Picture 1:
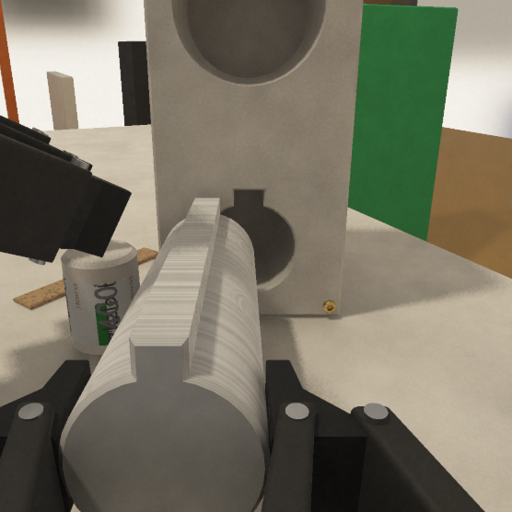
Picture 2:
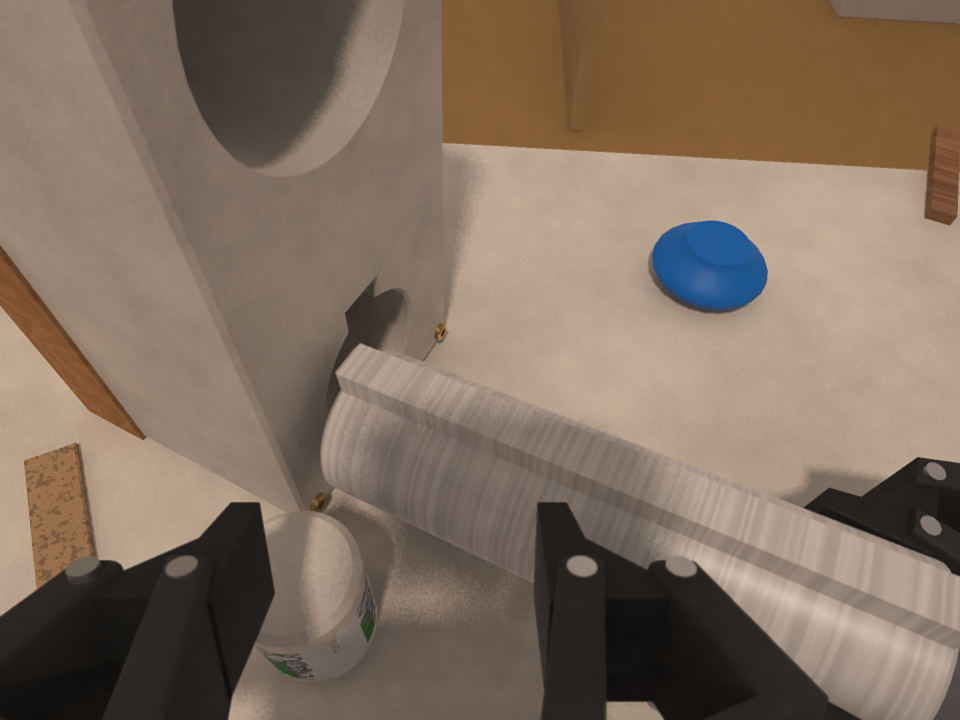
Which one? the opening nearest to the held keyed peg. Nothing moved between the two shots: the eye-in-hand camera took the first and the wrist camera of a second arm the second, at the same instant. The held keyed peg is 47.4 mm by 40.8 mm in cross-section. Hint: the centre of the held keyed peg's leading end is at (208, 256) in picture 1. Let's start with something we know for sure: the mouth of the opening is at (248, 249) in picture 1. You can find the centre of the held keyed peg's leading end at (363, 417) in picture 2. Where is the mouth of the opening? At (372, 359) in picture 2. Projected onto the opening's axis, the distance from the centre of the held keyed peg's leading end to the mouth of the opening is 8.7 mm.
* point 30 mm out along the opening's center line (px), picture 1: (249, 276)
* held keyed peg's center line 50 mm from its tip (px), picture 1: (200, 297)
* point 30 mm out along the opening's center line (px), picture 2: (461, 400)
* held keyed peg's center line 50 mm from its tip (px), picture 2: (528, 488)
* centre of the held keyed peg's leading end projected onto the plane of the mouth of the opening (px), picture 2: (337, 404)
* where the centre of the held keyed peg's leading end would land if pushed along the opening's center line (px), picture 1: (209, 249)
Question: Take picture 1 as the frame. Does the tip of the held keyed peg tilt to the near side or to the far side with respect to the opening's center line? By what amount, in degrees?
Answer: far side, 5.2 degrees
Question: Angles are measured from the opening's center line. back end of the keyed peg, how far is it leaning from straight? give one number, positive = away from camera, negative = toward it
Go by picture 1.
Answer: -5.2°
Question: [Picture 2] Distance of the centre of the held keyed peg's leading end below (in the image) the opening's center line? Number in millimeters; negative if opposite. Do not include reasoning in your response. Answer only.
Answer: 15.9
